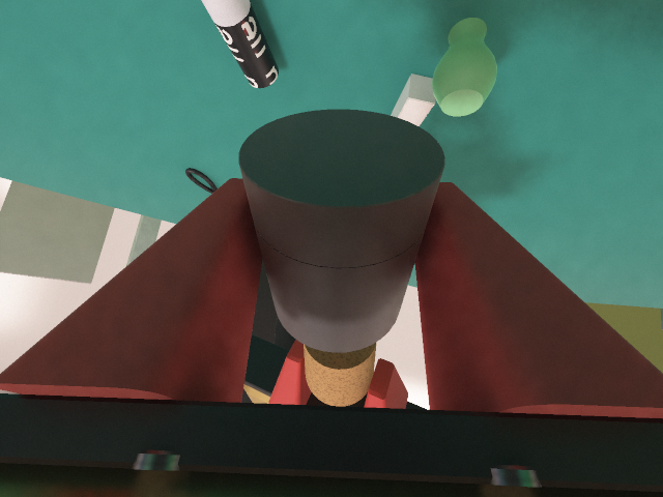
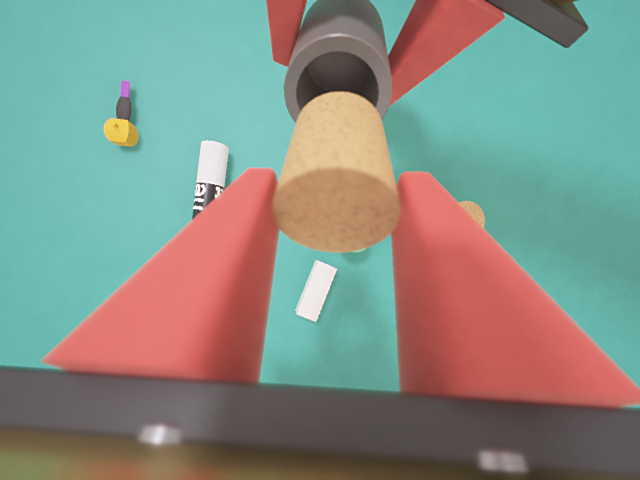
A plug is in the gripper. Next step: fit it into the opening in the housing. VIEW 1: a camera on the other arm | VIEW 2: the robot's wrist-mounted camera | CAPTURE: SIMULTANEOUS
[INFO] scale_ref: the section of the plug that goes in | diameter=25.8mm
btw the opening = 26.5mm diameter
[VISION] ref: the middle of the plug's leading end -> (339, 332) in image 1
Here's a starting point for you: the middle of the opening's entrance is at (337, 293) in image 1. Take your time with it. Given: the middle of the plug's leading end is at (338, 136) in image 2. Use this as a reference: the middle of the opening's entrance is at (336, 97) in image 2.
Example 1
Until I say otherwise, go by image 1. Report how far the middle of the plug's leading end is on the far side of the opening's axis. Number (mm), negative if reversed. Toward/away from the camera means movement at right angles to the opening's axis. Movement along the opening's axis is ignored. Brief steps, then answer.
Image 1: leading end at (339, 332), opening at (337, 293)
Image 2: leading end at (338, 136), opening at (336, 97)
Let g be the gap along the axis, d the offset away from image 1's camera, and s the offset to the right in image 1
s ≈ 1.2 mm
In image 1 it looks 12.7 mm out along the axis: 0.59 g - 0.81 d + 0.01 s = 12.7
In image 2 it looks 9.4 mm out along the axis: 0.46 g + 0.85 d + 0.27 s = 9.4
Solving: g = 20.7 mm, d = -0.6 mm
So: -0.6
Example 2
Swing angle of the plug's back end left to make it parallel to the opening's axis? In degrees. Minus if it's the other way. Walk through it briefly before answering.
Leading end at (339, 332)
20 mm back along its center line: (339, 358)
If it were straight, that would be at (338, 358)
The difference has a component of 0.7 px right
At about 2.65 px/mm, that's 0.7 / 2.65 = 0.3 mm
Its back end leans asin(0.3 / 20) = 1° that way, so its leading end points left
So: 1
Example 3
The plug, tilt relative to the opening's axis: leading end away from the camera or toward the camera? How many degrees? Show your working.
Leading end at (339, 332)
20 mm back along its center line: (339, 358)
If it were straight, that would be at (338, 358)
The difference has a component of 0.3 px toward the camera
At about 2.6 px/mm, that's 0.3 / 2.6 = 0.1 mm
Its back end leans asin(0.1 / 20) = 0° that way
So: 0°
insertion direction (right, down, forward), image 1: [0.00, -0.70, -0.71]
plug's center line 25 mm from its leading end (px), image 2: (335, 201)
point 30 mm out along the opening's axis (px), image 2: (332, 157)
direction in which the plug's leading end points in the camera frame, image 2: [0.06, -0.81, 0.58]
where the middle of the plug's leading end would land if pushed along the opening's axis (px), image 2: (340, 97)
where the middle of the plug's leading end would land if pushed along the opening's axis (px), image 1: (341, 295)
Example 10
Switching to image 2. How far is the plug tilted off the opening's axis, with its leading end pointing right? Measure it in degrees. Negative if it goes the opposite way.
-1
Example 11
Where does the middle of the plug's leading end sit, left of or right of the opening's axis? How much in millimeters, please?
right, 1.3 mm
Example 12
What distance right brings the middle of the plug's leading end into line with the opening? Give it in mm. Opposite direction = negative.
-1.3
